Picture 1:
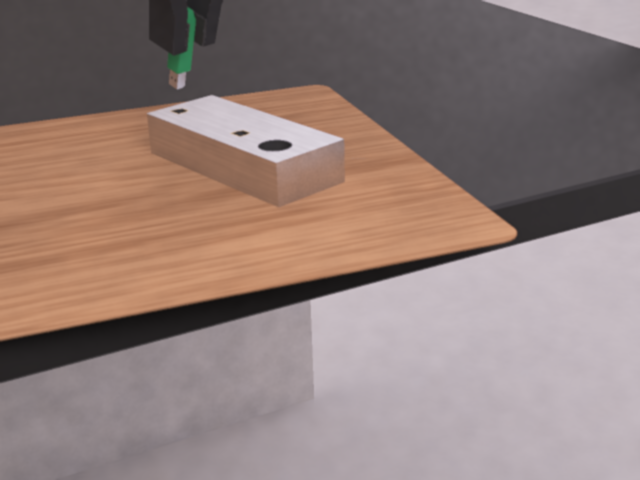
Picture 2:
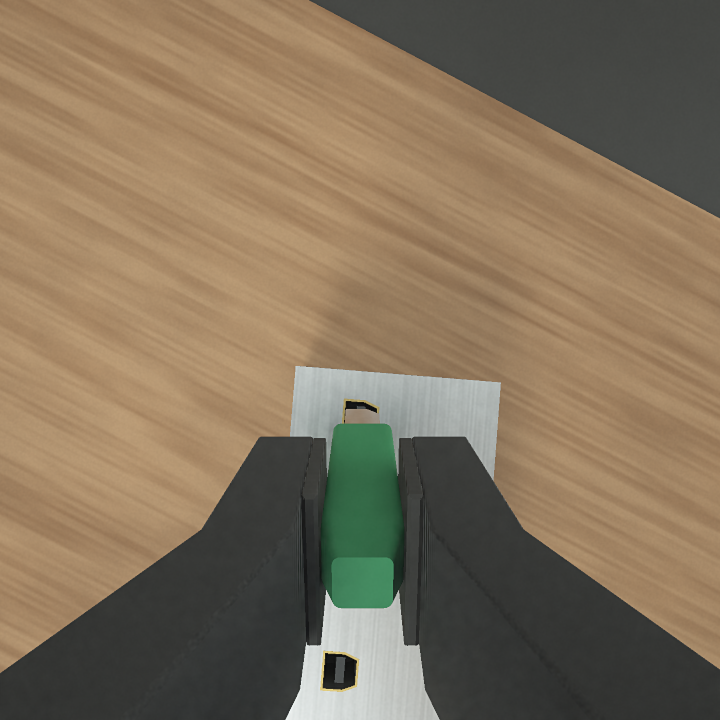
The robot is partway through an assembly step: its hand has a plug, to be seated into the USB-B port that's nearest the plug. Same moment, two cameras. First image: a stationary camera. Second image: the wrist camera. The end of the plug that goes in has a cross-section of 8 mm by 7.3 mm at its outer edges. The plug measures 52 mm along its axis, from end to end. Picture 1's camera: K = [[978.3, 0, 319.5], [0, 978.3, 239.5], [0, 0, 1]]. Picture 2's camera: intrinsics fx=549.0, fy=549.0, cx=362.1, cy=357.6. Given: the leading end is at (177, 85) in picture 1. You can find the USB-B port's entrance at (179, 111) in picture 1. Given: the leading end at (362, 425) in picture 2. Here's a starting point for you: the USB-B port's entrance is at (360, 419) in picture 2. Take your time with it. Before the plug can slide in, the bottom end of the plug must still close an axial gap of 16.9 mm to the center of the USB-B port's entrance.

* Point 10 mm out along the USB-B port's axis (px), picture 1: (178, 96)
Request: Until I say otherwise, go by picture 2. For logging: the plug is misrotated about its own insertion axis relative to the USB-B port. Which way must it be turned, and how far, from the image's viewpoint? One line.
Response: clockwise 5 degrees
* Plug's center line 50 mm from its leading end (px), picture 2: (362, 571)
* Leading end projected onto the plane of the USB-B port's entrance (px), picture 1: (179, 110)
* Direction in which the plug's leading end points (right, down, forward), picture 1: [-0.17, 0.77, 0.61]
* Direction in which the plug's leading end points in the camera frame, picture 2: [0.00, -0.27, 0.96]
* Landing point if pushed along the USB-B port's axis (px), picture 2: (360, 418)
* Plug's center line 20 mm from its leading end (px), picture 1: (180, 57)
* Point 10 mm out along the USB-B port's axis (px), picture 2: (361, 423)
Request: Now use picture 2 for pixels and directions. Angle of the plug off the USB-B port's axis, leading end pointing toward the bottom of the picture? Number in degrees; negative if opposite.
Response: -17
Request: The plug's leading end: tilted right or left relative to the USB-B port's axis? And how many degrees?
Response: Right, 1°
